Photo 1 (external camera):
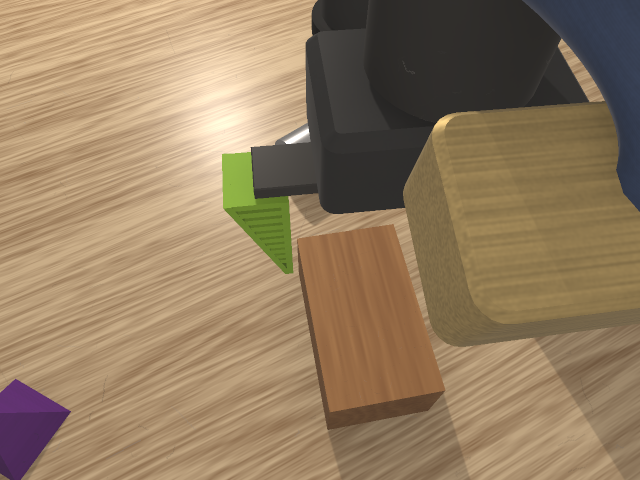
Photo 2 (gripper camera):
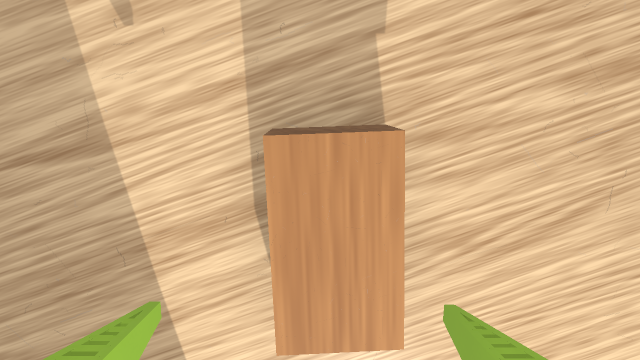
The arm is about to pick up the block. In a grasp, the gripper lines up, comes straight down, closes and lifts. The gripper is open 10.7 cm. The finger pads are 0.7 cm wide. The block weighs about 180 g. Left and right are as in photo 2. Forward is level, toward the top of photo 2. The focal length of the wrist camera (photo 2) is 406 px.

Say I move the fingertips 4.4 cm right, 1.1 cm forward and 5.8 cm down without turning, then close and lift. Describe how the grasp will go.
A finger hits the block on the way in.

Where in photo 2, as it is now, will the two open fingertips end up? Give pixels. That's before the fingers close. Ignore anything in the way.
[286, 231] and [491, 234]
